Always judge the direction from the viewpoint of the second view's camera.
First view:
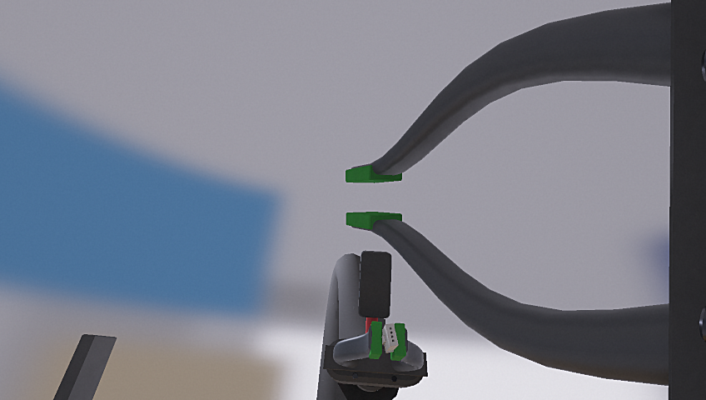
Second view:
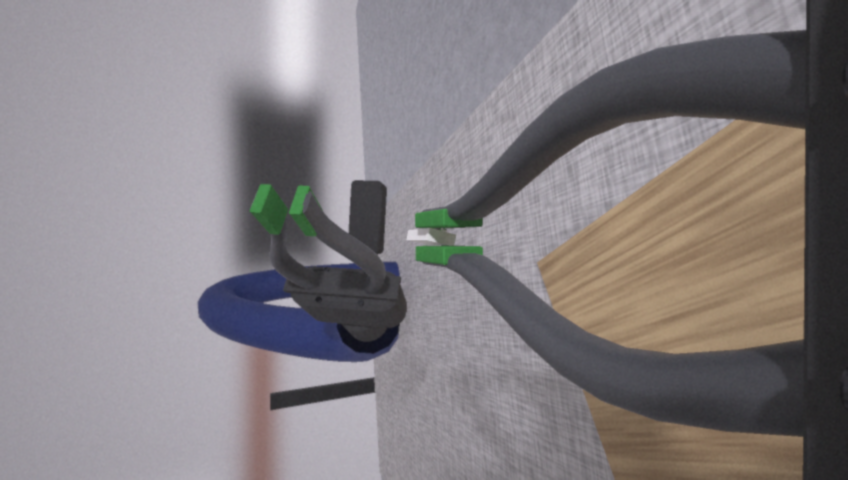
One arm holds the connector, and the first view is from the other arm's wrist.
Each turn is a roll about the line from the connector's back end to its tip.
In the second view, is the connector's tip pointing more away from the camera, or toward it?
away
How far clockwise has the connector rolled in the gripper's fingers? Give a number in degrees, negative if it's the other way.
13
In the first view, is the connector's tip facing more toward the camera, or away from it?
toward
